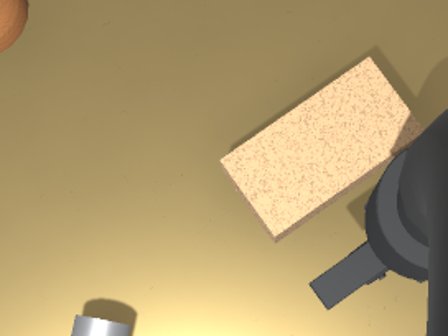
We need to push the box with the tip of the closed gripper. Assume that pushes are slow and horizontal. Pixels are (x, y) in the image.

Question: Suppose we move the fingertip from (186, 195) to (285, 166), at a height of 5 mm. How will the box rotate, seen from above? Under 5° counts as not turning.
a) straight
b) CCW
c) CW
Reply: a
